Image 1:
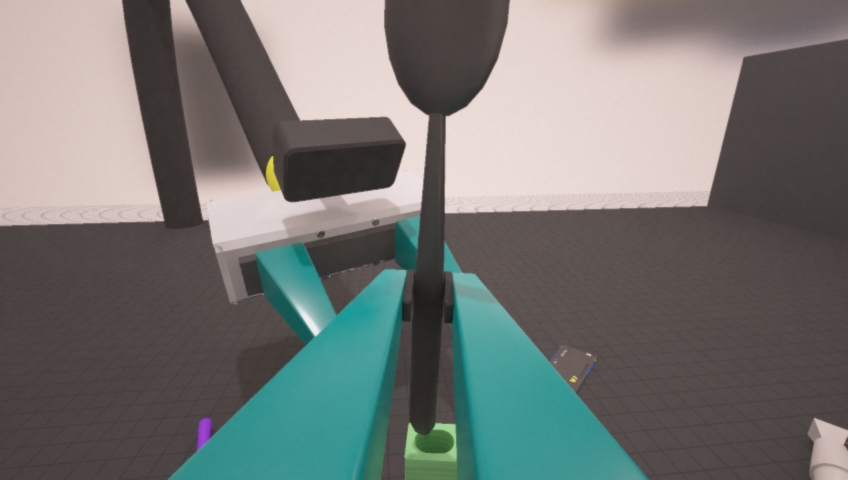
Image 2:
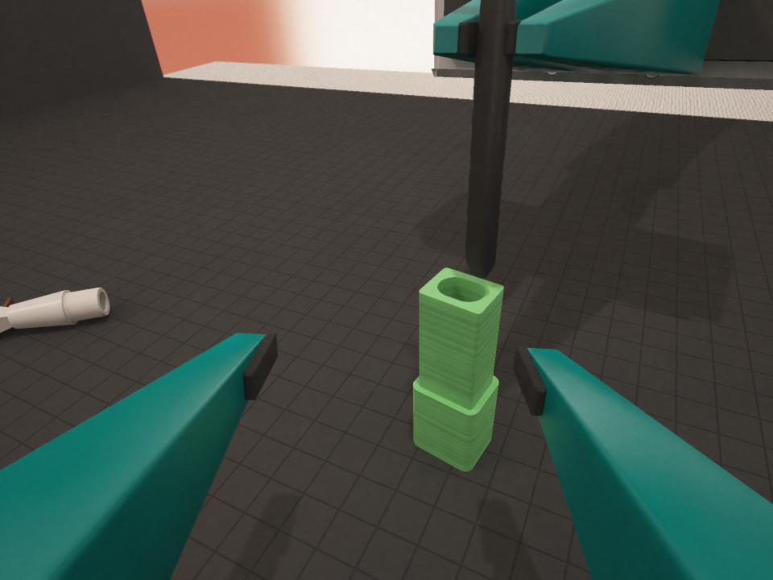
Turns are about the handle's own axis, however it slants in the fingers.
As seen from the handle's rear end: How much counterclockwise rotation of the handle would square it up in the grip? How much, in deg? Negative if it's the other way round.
+22

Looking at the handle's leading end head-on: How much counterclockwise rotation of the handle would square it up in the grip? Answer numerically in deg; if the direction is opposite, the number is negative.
-22

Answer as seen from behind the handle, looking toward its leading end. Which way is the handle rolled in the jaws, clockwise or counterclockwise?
Clockwise

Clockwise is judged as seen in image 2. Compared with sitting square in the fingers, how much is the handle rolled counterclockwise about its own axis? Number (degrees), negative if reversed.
-22
